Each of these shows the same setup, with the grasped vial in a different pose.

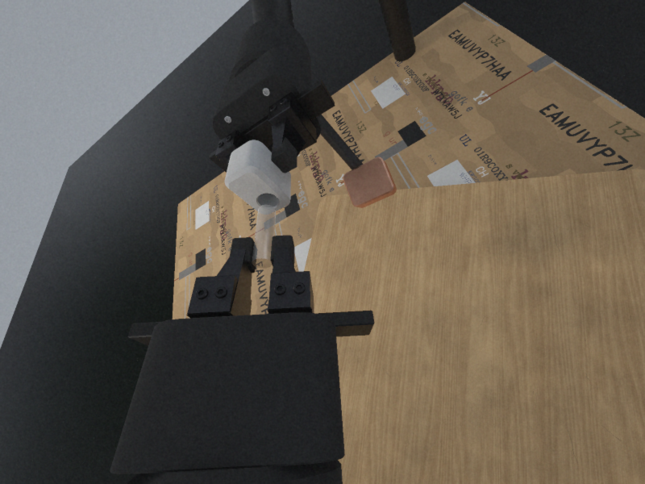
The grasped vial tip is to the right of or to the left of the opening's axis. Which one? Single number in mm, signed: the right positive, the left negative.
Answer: 0.0
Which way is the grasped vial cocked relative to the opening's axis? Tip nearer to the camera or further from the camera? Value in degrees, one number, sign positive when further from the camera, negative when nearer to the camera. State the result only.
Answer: 0
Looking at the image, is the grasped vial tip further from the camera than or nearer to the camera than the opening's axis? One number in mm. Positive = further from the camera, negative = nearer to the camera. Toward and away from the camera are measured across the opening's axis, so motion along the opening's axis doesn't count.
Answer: 0.0
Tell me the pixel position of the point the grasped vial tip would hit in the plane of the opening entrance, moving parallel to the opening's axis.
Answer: [268, 201]
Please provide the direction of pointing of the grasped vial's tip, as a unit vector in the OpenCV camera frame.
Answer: [-0.04, -0.83, 0.56]

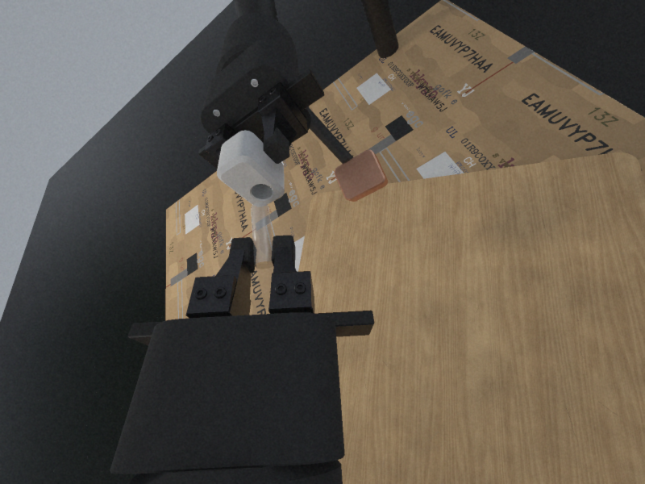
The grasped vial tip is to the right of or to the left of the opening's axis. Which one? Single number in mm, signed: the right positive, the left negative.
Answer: -0.7
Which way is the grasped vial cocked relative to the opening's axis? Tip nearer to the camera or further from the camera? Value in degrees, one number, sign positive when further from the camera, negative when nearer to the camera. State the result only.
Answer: -8
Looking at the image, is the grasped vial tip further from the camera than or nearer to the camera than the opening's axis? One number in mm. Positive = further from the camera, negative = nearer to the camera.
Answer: 1.5
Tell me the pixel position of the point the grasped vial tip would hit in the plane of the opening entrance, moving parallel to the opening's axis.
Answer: [260, 194]
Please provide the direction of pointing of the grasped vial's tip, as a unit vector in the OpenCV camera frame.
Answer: [-0.17, -0.89, 0.42]

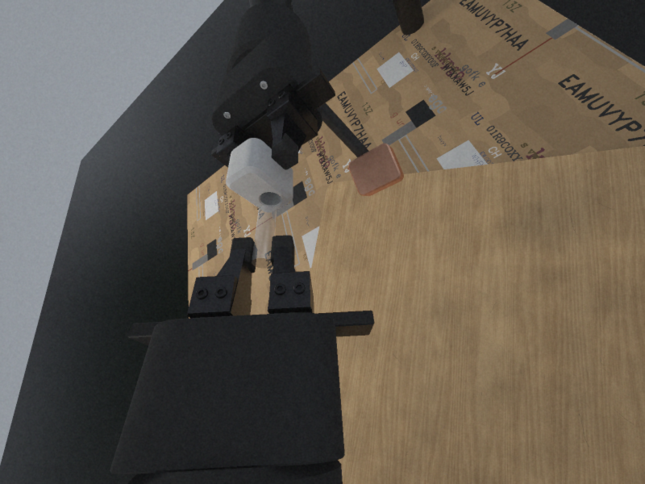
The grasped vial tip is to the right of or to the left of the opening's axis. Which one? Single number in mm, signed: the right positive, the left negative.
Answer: -1.2
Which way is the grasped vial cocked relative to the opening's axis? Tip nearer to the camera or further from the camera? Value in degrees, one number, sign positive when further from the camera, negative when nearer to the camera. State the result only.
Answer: 4
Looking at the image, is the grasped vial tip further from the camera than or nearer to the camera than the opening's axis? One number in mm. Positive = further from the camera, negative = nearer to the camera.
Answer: 1.5
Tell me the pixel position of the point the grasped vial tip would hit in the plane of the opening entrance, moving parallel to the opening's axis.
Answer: [268, 201]
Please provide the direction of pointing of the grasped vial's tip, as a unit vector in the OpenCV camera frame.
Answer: [-0.04, -0.82, 0.57]

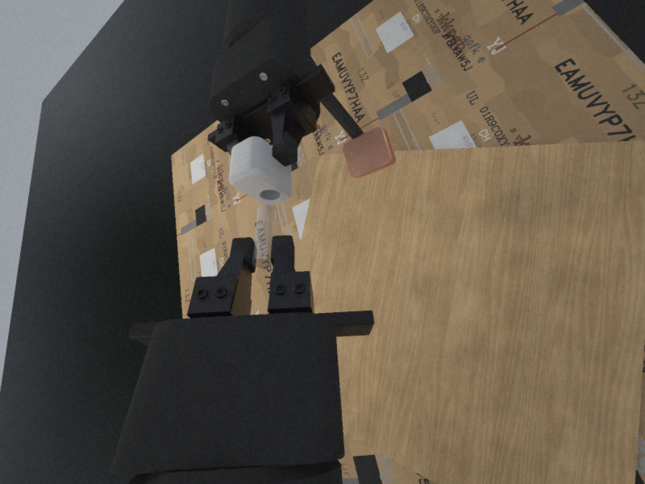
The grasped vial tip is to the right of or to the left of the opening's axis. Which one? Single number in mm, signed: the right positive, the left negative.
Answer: -1.6
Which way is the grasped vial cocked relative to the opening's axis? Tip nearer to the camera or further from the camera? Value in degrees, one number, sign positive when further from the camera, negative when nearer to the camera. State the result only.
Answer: 12
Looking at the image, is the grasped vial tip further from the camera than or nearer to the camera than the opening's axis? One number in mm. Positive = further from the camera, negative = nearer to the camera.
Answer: -7.3
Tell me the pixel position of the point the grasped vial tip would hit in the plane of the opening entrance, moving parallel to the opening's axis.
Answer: [267, 189]
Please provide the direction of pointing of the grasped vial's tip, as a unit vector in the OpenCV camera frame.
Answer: [-0.04, -0.83, 0.56]

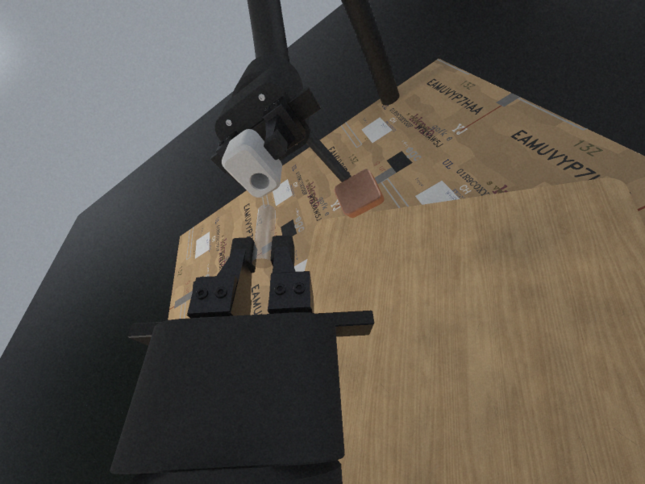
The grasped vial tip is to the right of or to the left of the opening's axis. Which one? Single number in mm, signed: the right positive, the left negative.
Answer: 7.2
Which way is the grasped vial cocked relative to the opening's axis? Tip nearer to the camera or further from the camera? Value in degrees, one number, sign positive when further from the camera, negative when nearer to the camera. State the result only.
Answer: -10
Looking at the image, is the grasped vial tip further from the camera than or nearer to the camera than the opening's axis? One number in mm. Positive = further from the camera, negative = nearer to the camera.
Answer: -2.7
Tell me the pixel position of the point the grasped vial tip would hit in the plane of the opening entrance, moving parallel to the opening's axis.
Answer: [271, 180]
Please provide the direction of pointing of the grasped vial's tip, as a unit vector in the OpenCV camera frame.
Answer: [-0.04, -0.83, 0.56]

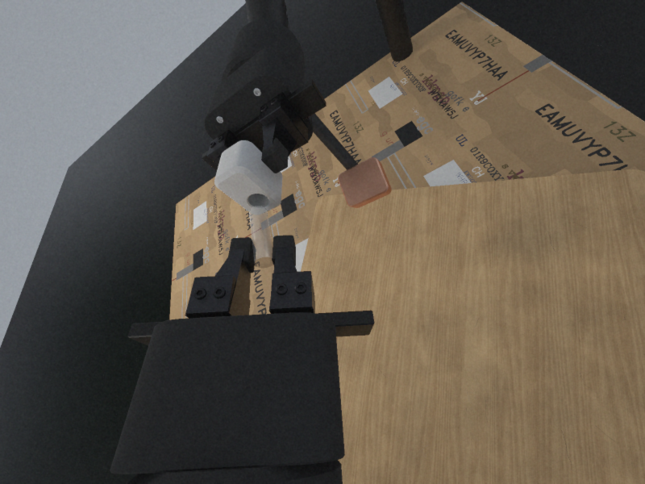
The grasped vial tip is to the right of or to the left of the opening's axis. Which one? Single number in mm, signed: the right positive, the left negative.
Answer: 0.4
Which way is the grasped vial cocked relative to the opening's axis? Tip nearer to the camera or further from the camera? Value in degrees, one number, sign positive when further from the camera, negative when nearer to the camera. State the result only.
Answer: 4
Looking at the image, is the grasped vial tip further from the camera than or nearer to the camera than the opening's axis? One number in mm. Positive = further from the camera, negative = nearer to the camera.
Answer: 0.4
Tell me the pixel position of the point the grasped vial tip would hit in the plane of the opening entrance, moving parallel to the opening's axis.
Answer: [259, 202]
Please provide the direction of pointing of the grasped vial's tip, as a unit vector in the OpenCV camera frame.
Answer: [-0.23, -0.79, 0.57]

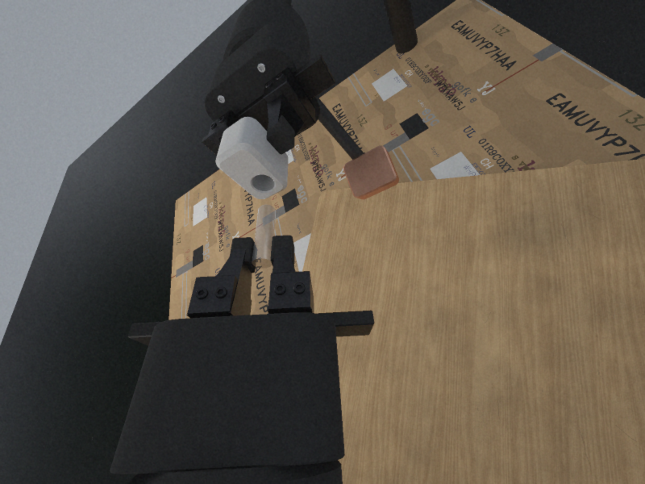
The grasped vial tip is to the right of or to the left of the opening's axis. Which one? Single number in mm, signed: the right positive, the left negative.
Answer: 3.7
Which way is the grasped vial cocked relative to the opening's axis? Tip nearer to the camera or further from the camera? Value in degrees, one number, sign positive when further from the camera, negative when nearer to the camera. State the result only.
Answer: 0
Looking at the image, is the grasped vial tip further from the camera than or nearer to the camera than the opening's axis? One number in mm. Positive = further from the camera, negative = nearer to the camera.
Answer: 13.2
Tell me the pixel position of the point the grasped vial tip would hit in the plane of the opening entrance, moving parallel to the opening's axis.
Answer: [268, 201]
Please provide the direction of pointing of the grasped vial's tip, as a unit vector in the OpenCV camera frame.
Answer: [-0.04, -0.83, 0.56]

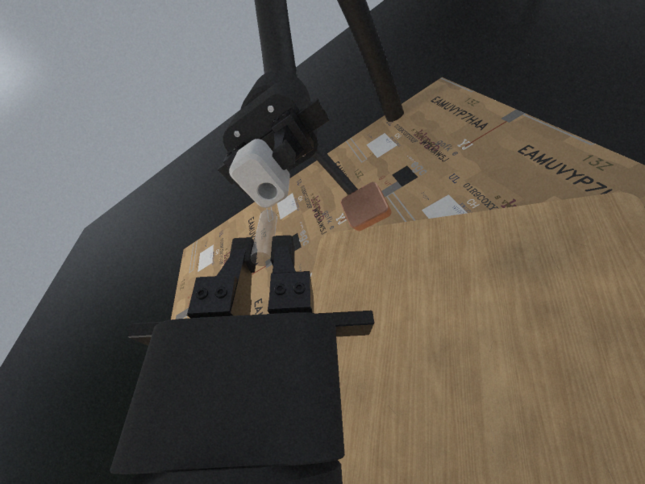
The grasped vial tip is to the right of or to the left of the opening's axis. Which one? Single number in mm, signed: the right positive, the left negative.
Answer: 3.7
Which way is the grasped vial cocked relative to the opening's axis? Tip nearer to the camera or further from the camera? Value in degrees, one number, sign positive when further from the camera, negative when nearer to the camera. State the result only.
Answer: 0
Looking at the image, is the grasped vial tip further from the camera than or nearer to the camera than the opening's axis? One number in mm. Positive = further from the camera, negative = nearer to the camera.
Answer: 2.6
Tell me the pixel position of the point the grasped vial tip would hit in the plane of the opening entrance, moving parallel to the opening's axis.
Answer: [272, 196]
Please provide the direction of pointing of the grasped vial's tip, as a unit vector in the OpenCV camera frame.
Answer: [-0.04, -0.68, 0.74]
